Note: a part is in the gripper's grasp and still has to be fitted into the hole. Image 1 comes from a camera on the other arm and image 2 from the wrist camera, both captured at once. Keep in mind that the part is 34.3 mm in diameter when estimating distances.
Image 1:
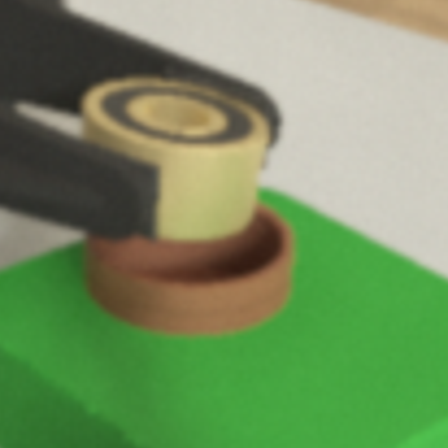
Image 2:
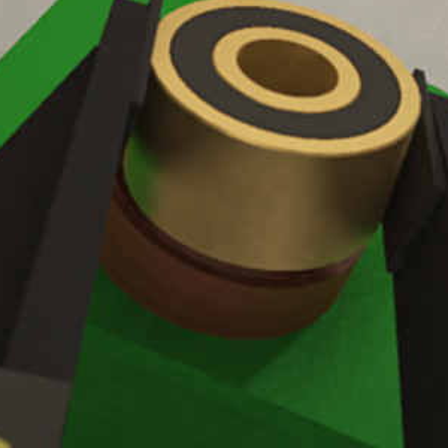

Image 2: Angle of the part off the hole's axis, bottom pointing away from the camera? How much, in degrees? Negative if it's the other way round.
-2
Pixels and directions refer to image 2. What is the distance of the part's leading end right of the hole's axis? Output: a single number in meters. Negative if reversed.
0.0019
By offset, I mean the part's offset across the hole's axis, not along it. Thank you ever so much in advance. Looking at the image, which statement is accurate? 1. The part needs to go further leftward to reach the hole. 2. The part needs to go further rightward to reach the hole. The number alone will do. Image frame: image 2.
1
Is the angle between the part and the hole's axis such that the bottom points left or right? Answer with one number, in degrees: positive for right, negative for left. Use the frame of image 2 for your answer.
8
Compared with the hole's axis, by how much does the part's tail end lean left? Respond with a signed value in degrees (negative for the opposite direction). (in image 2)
8
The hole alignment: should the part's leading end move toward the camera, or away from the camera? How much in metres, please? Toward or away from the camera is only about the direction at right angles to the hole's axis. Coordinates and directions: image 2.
Away, 0.0060 m
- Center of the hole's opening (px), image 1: (189, 234)
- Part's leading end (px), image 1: (162, 198)
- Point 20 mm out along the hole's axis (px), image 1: (194, 138)
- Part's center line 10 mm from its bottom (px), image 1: (171, 149)
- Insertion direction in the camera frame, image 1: [-0.06, 0.91, 0.40]
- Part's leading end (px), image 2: (257, 176)
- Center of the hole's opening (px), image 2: (241, 175)
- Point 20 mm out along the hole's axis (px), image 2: (293, 63)
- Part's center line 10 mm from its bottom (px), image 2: (274, 113)
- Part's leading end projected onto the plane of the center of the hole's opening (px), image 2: (242, 207)
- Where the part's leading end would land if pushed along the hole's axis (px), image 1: (161, 225)
